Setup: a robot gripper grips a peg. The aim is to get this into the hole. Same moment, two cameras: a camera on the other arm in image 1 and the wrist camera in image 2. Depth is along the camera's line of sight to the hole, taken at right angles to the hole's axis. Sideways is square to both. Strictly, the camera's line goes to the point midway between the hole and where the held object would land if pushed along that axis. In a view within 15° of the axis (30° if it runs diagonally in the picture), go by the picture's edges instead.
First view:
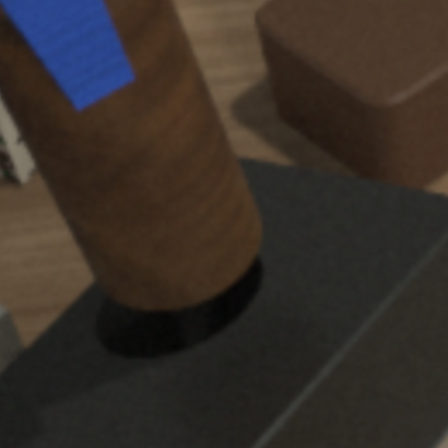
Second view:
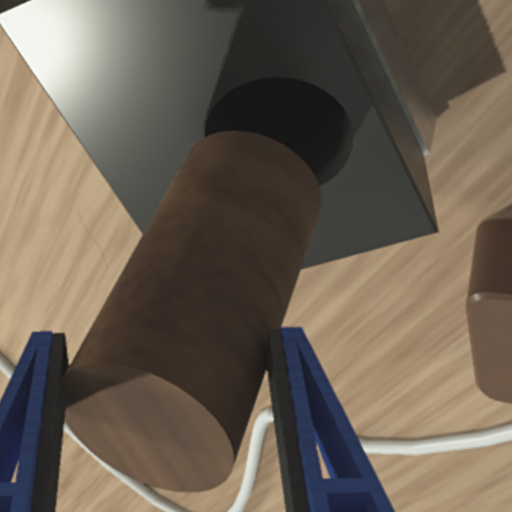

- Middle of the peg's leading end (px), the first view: (176, 243)
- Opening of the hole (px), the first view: (179, 297)
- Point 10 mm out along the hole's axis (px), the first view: (150, 247)
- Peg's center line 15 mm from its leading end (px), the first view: (144, 172)
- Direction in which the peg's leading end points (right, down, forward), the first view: [0.09, 0.56, 0.82]
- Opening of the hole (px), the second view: (278, 138)
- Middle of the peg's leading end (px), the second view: (250, 189)
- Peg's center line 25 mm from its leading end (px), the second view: (205, 290)
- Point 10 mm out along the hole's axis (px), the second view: (277, 172)
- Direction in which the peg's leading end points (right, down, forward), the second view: [0.38, -0.53, 0.76]
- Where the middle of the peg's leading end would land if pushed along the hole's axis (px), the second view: (252, 151)
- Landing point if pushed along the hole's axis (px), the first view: (207, 300)

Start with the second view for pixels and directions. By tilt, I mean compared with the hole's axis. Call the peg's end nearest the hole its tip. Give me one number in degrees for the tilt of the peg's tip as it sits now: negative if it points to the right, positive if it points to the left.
-14°

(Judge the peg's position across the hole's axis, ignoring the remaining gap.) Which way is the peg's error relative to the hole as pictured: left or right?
Left

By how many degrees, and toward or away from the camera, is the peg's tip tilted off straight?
2 degrees, toward the camera.

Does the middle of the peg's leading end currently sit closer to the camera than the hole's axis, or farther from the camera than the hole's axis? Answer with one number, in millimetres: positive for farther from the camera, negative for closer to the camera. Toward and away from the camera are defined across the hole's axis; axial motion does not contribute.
3.2

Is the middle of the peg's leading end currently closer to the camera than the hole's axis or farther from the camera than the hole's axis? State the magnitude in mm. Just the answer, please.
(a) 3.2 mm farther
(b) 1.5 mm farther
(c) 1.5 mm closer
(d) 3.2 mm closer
a
